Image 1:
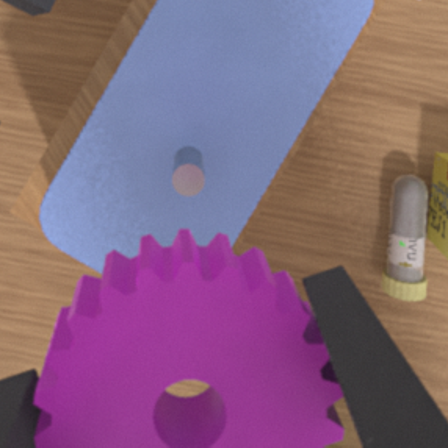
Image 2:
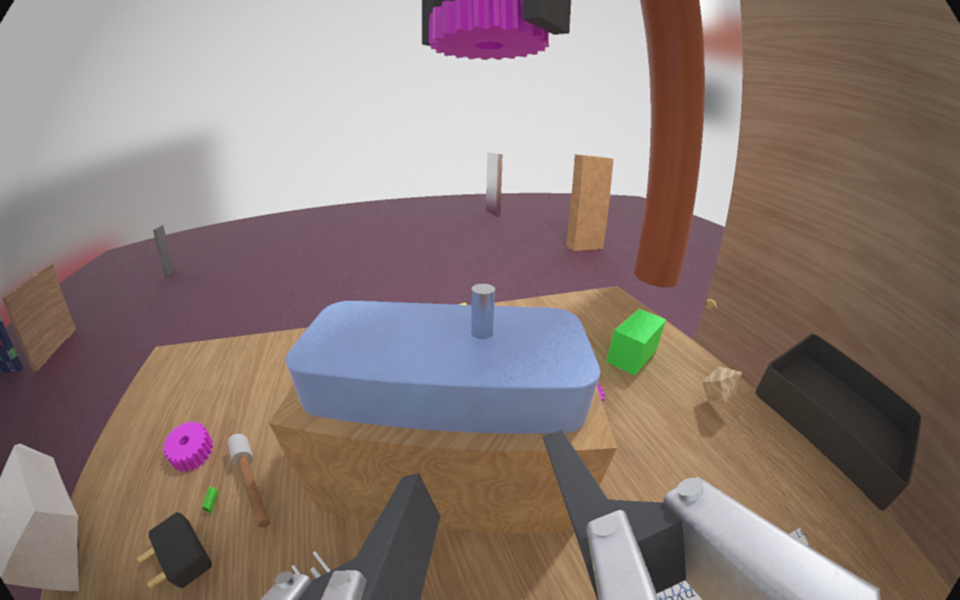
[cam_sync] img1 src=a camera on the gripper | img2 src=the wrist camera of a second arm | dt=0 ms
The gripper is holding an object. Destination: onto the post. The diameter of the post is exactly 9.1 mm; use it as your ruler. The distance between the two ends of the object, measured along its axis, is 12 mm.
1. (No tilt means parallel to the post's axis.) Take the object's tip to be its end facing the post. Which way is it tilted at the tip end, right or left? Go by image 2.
right
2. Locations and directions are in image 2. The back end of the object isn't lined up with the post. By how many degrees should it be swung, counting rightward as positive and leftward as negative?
+2°
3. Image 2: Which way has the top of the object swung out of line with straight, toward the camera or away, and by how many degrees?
Away from the camera, 3°
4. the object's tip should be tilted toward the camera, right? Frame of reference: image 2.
no
